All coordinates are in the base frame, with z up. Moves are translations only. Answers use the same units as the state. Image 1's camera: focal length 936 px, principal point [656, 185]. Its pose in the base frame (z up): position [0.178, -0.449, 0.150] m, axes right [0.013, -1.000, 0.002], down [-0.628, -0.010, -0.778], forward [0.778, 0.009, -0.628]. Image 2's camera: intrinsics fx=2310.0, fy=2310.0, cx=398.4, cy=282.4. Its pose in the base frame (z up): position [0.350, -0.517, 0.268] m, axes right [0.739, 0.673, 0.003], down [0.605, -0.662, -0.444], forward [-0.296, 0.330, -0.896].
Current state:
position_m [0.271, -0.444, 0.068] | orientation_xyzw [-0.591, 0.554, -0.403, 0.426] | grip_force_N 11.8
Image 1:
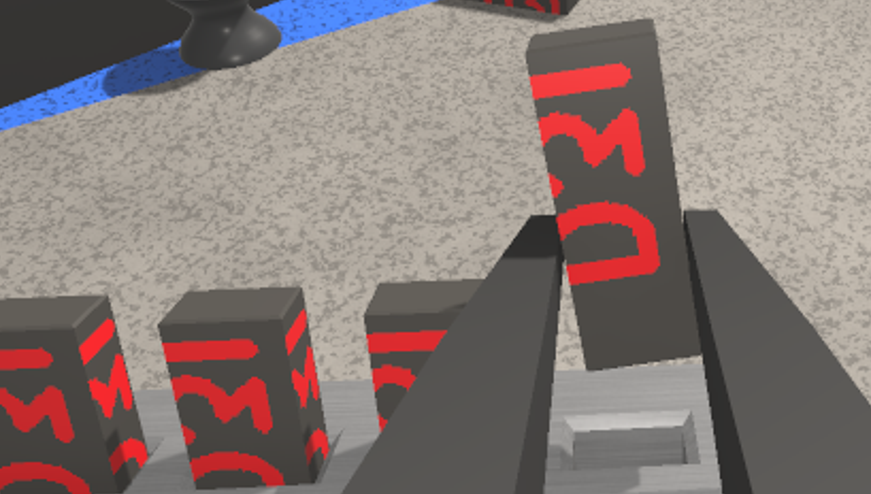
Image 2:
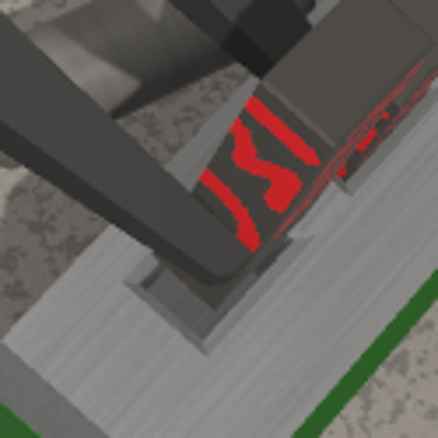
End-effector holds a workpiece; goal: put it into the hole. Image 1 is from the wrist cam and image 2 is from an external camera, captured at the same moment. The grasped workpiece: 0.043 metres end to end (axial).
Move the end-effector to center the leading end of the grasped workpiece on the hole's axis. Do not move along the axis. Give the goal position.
[0.271, -0.442, 0.068]

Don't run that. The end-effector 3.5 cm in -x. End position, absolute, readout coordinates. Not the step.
[0.236, -0.444, 0.068]
